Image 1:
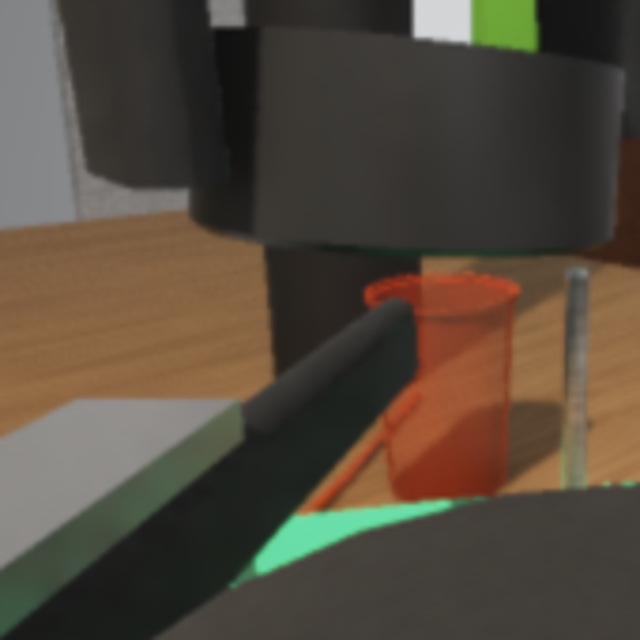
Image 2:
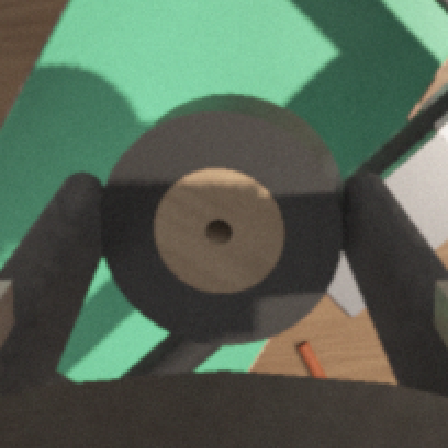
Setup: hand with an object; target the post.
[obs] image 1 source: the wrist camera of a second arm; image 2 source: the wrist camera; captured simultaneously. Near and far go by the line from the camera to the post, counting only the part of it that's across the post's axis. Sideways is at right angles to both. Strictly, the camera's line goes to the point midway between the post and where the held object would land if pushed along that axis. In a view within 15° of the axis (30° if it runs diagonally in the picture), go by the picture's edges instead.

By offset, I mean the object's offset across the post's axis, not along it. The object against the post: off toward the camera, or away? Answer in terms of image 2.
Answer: toward the camera

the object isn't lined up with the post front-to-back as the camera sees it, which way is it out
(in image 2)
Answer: forward, toward the camera

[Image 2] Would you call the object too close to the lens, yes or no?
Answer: Yes

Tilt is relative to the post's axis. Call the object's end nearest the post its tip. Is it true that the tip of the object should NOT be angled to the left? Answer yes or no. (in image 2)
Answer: no

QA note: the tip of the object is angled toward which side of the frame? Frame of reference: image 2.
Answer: Right

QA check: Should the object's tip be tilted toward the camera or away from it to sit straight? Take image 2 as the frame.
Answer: The tip should be tilted 3.5° away from the camera.

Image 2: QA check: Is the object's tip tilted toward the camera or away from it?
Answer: The tip is tilted 3.5° toward the camera.

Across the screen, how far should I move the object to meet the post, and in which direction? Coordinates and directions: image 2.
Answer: 23 mm to the left
